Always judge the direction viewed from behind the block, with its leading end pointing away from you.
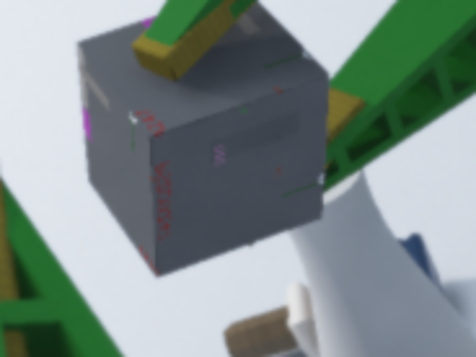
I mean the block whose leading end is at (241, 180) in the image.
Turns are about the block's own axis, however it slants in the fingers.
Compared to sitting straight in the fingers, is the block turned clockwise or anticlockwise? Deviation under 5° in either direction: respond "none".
Anticlockwise
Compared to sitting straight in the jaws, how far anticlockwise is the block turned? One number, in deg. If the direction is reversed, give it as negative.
17
